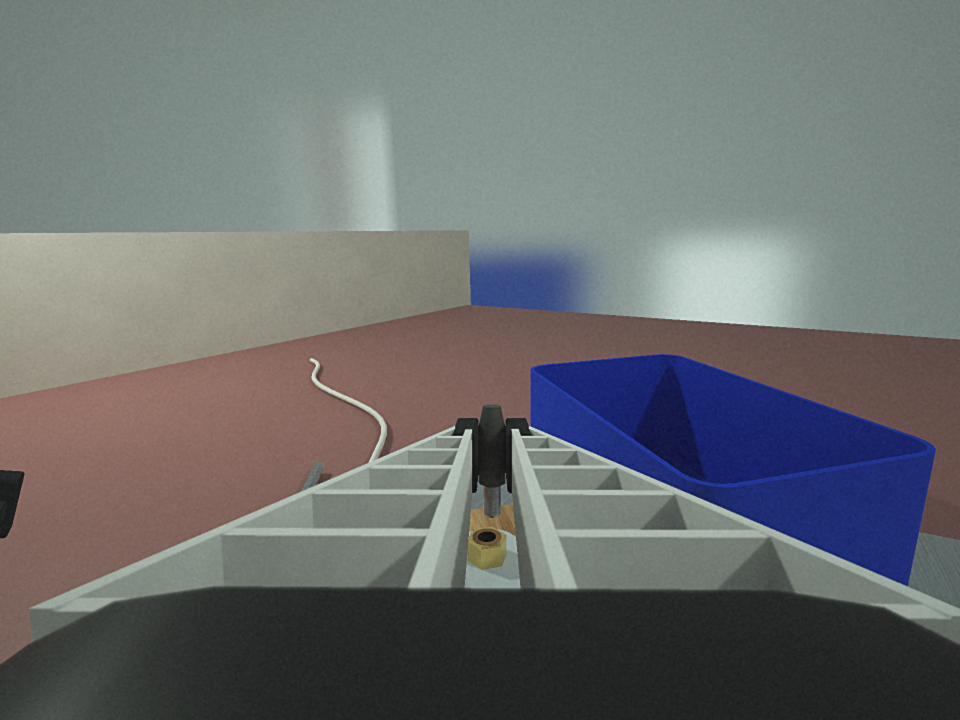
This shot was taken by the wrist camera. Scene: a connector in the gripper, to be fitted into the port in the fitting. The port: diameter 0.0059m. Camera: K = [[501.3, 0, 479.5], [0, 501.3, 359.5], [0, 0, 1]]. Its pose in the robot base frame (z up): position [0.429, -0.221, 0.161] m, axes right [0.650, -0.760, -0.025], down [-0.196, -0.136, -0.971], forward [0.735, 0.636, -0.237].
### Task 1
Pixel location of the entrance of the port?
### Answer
[486, 536]
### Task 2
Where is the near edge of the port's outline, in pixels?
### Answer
[486, 542]
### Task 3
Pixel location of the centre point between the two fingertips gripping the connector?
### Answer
[491, 444]
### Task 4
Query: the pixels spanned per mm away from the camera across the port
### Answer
1.8
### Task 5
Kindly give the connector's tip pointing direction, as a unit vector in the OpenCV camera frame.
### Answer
[0.01, 1.00, 0.10]
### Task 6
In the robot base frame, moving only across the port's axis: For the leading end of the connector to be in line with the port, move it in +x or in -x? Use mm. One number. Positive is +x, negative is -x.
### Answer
-3.8
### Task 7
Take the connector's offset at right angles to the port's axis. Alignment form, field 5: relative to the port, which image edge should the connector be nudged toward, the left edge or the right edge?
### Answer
Left edge
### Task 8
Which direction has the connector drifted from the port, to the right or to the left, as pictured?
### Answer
It has drifted to the right.
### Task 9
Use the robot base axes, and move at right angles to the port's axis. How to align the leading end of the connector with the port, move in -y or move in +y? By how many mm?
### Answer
-y, 0.8 mm
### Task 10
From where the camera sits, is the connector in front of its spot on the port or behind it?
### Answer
behind
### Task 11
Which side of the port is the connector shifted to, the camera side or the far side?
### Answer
The far side, 3.4 mm.
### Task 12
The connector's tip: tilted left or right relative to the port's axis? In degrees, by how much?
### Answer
left, 1°
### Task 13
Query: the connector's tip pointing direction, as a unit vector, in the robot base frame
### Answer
[-0.12, -0.08, -0.99]
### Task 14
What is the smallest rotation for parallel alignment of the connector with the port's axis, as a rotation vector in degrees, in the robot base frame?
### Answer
[4, -7, 0]
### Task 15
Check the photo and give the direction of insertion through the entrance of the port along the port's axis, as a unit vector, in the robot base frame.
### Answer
[0.00, 0.00, -1.00]
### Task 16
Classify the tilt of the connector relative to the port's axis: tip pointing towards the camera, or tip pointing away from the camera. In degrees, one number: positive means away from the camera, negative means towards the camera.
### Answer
-8
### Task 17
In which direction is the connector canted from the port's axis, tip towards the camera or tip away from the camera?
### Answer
towards
